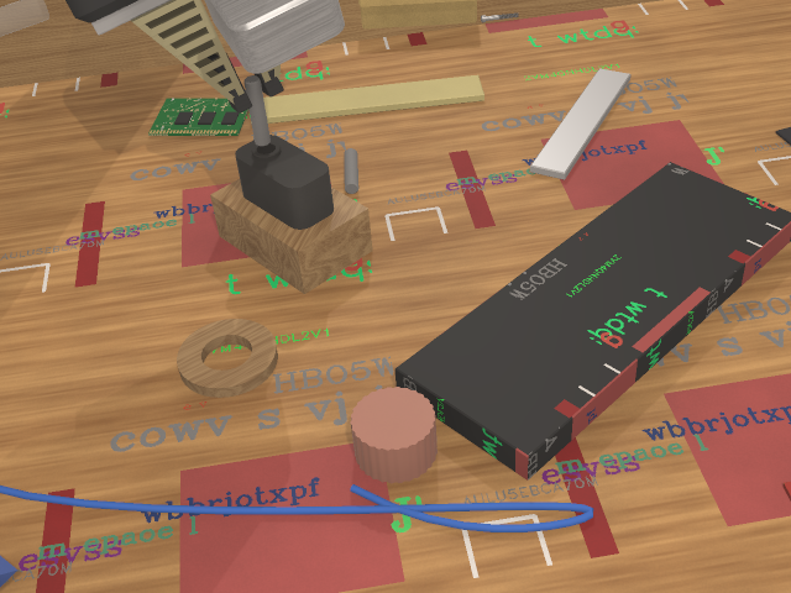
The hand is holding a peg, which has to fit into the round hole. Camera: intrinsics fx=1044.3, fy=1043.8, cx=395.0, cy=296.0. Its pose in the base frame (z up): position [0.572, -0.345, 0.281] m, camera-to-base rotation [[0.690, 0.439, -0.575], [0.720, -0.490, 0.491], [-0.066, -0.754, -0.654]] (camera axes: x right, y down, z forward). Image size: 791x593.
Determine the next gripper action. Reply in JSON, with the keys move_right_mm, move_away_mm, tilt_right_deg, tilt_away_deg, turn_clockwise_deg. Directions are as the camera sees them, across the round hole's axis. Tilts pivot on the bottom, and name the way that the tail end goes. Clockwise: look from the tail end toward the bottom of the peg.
{"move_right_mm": 0.9, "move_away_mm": -0.8, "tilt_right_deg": 0, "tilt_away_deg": 0, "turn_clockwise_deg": 0}
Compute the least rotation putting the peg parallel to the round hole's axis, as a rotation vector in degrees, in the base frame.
[0, 0, 0]
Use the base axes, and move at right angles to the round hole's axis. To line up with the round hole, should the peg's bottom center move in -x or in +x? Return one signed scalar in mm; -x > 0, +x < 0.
-1.2
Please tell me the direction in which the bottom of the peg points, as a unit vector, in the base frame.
[0.00, 0.00, -1.00]
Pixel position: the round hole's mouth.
x=266, y=148
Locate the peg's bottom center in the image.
x=263, y=142
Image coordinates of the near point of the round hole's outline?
x=267, y=153
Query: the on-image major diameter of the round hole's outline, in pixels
20
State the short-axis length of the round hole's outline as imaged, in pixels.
10
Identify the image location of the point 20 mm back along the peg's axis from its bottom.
x=256, y=105
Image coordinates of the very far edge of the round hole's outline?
x=265, y=143
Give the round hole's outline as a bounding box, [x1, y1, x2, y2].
[256, 143, 275, 154]
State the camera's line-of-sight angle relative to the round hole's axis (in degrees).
58
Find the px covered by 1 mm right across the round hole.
2.1
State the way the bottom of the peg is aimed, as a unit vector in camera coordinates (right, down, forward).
[0.07, 0.75, 0.65]
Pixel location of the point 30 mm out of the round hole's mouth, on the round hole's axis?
x=256, y=92
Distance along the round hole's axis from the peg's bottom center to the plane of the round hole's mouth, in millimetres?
3.1 mm
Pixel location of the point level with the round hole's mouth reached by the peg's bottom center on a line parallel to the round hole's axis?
x=264, y=148
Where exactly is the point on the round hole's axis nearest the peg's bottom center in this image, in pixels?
x=265, y=143
